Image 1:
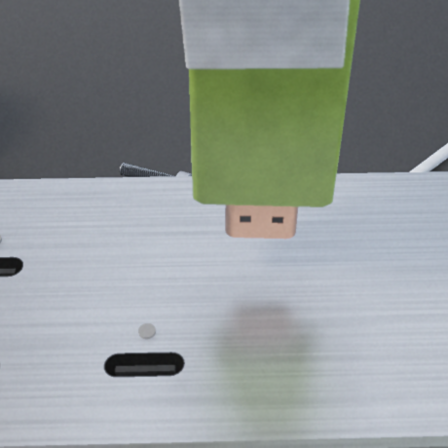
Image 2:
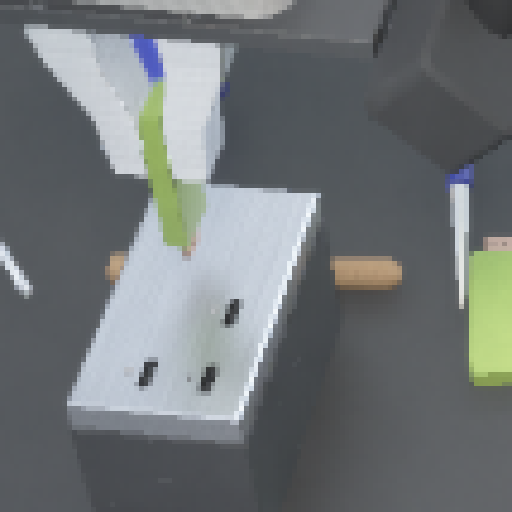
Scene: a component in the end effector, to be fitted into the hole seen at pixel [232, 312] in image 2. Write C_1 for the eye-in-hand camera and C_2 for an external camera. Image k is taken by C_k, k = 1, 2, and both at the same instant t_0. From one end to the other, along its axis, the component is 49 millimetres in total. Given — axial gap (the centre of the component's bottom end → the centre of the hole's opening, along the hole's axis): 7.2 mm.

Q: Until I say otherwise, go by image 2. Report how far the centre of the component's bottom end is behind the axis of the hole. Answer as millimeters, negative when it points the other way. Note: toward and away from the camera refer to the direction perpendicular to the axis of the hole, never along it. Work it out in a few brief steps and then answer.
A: Image 2: lower end at [191, 247], hole at [232, 312]
Image 1: lower end at [260, 232], hole at [144, 364]
Let g be the gap along the axis, d the offset away from image 2's camera, and s the offset to the right in image 2
s ≈ -6.2 mm
In image 2 it looks 18.0 mm out along the axis: 0.66 g + 0.75 d + 0.01 s = 18.0
In image 1 it looks 16.0 mm across the axis (right is positive): 0.98 d + 0.21 s = 16.0
Solving: g = 7.3 mm, d = 17.7 mm
Answer: 17.7
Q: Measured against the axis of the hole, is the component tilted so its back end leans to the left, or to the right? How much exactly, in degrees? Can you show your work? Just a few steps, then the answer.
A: Lower end at [191, 247]
30 mm back along its center line: [171, 158]
If it were straight, that would be at [172, 162]
The difference has a component of 0.3 px to the left
At about 4.33 px/mm, that's 0.3 / 4.33 = 0.1 mm
Its back end leans asin(0.1 / 30) = 0° that way
Answer: 0°
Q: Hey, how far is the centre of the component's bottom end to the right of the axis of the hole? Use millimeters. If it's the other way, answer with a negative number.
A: -6.2
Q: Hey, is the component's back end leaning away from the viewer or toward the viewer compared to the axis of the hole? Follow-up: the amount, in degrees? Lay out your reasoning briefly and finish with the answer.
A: If it were straight, the component would be seen about 43° from end-on
It's seen about 46° from end-on
Its back end leans 46 - 43 = 3° away from the viewer, so its lower end points toward the viewer
Answer: Away, 3°
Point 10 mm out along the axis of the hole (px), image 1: [133, 309]
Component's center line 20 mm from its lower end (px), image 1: [267, 92]
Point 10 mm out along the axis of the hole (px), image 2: [226, 285]
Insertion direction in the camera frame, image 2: [-0.02, 0.74, 0.67]
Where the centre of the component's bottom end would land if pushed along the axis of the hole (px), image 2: [195, 266]
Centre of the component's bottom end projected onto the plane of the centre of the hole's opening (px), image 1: [260, 271]
